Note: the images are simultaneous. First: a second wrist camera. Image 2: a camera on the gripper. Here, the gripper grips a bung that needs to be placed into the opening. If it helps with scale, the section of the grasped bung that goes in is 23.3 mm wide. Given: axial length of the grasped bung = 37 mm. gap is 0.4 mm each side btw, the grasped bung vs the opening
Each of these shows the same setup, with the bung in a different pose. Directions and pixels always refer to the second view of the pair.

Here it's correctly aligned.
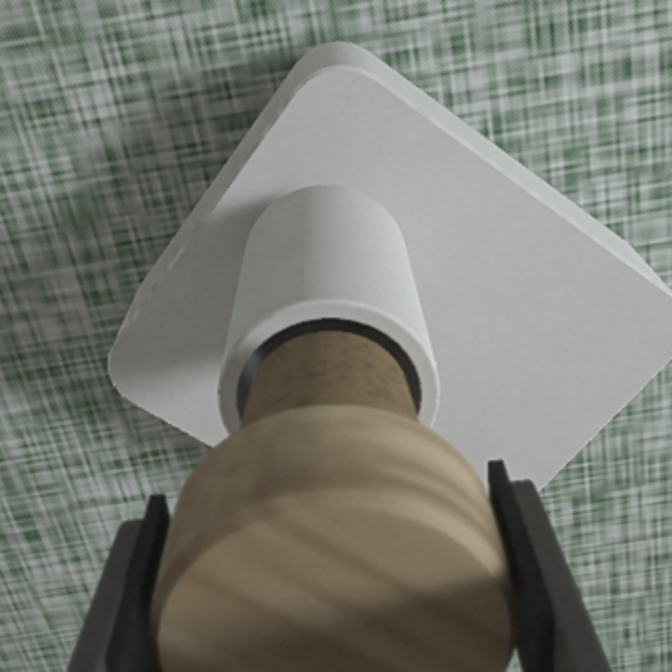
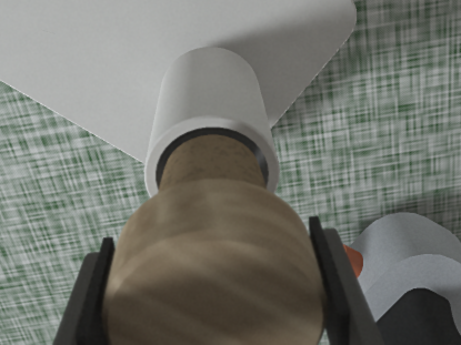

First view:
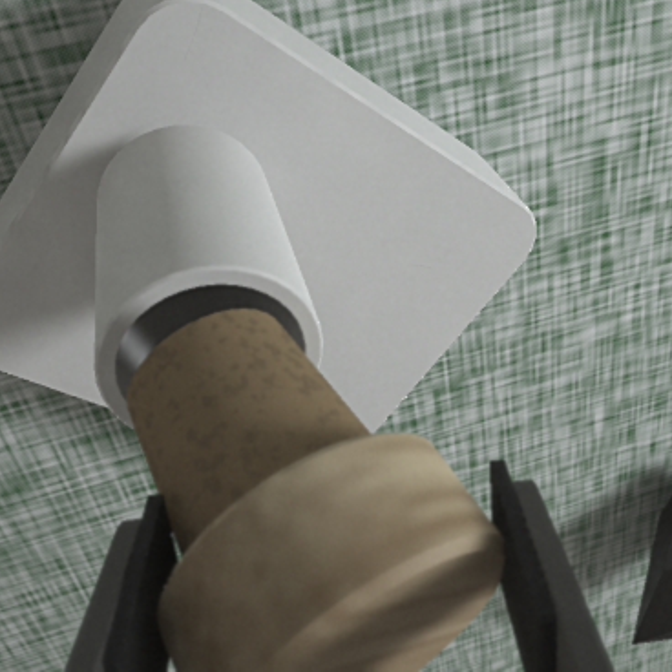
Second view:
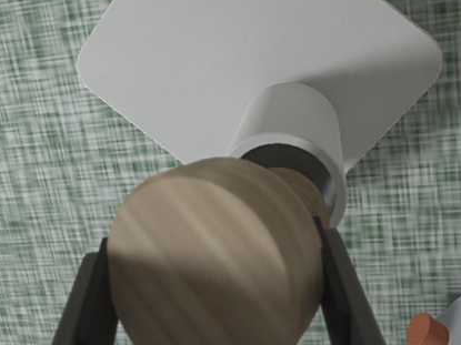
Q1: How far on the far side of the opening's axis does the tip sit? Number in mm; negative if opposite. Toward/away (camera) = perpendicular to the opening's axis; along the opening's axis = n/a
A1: 2.4
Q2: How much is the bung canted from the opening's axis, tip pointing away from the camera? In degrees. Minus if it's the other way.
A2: 11
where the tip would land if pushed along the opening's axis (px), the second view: (283, 205)
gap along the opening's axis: 4.7 mm

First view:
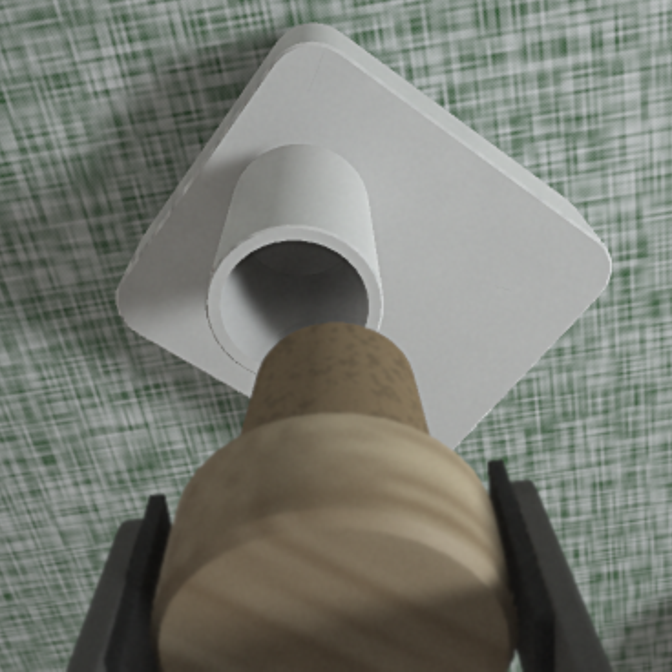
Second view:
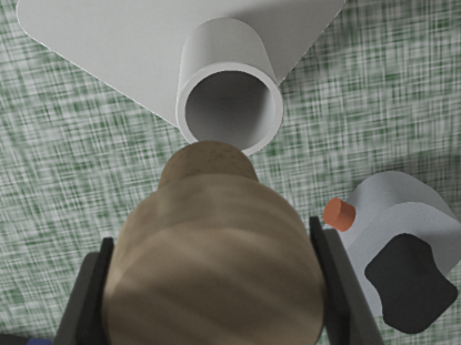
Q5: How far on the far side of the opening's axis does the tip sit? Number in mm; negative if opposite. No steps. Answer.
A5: 2.9
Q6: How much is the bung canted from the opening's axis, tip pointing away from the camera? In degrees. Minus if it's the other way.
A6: 3
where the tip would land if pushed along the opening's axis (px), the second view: (207, 124)
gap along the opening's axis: 28.1 mm

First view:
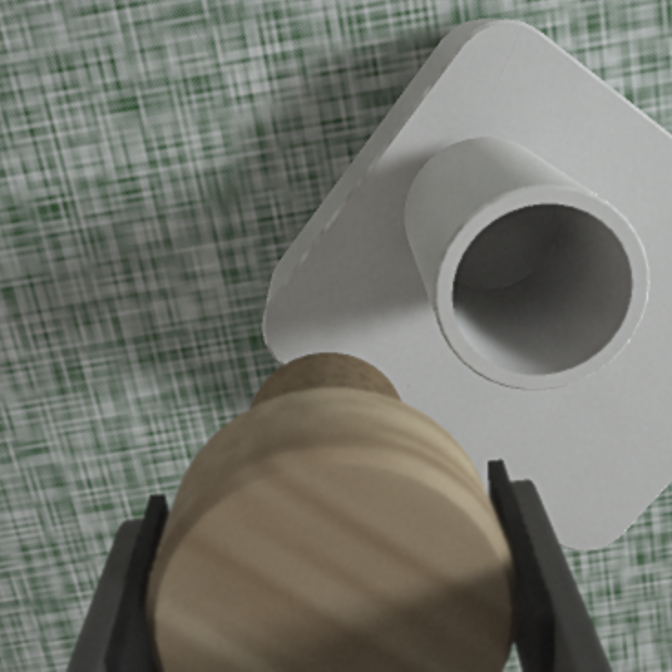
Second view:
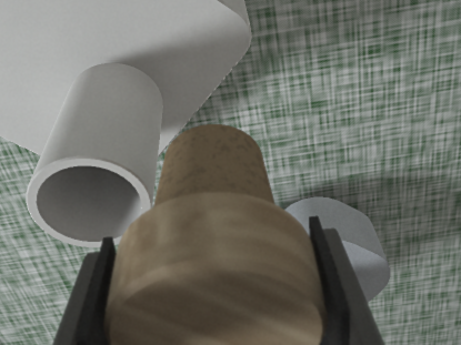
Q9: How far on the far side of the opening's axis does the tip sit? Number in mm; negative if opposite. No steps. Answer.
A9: -20.8
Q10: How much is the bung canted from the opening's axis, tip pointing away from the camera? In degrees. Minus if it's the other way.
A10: -2
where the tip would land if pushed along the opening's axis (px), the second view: (212, 147)
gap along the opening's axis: 5.5 mm
